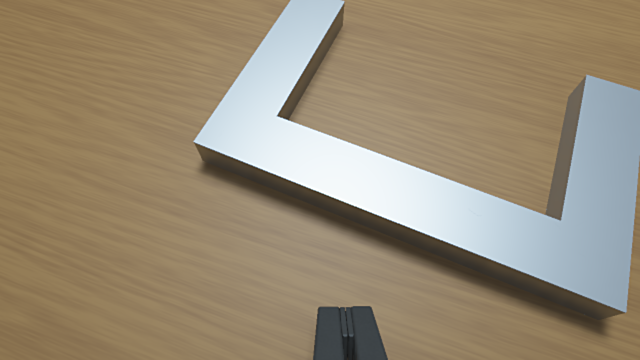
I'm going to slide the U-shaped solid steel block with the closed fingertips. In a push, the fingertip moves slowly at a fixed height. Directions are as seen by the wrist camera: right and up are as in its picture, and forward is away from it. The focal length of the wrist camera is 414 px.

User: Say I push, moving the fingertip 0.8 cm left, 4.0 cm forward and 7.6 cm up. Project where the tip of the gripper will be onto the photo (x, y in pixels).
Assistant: (320, 115)

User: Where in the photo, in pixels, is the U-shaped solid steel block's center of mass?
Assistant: (414, 151)

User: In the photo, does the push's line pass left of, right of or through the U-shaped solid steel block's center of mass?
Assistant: Left of it

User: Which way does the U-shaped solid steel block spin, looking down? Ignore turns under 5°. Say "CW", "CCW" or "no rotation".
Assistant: CW
